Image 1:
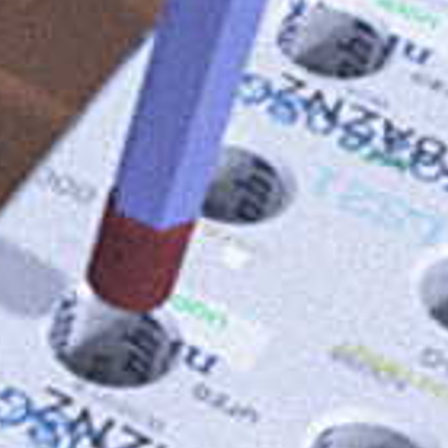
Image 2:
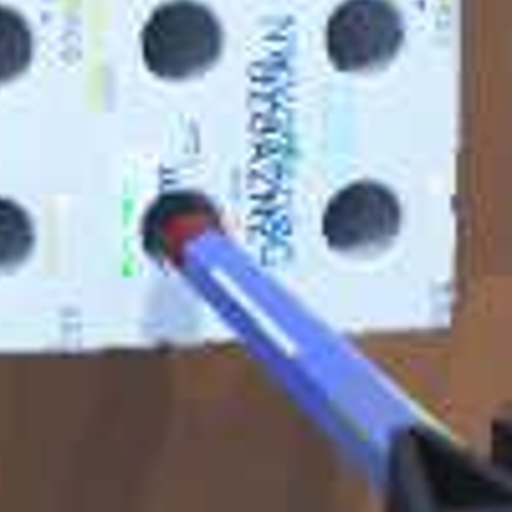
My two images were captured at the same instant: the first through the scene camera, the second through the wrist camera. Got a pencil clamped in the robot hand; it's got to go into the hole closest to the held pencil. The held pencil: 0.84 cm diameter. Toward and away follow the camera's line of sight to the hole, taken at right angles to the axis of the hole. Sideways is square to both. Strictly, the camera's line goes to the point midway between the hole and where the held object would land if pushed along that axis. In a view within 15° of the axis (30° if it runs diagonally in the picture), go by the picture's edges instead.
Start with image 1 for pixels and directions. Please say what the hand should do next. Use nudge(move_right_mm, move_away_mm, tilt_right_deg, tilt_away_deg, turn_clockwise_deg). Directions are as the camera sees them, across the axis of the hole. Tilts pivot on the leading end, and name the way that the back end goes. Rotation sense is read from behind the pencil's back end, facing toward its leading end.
nudge(-0.1, 0.0, 0, 0, 0)

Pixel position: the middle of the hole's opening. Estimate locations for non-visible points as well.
x=111, y=335

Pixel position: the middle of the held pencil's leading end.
x=127, y=287

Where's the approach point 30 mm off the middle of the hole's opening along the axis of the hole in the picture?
x=181, y=107

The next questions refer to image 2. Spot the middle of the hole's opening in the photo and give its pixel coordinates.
x=182, y=233

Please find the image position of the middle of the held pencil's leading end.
x=191, y=242

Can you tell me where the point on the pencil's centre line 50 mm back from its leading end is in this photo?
x=281, y=330

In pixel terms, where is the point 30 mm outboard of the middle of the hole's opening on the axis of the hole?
x=229, y=279

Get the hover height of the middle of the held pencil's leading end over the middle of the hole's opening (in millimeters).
7 mm

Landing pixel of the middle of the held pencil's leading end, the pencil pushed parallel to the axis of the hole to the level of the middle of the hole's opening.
x=182, y=232

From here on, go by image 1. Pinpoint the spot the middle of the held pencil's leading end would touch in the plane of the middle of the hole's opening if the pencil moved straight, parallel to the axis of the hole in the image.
x=112, y=335
